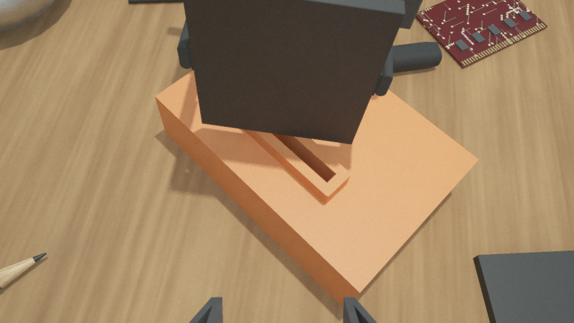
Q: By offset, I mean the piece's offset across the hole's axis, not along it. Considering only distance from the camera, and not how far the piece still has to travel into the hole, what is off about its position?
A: It is too close to the camera
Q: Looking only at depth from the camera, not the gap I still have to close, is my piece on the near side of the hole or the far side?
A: It's on the near side.
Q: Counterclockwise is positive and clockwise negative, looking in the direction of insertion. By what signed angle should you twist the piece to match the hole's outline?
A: -38°
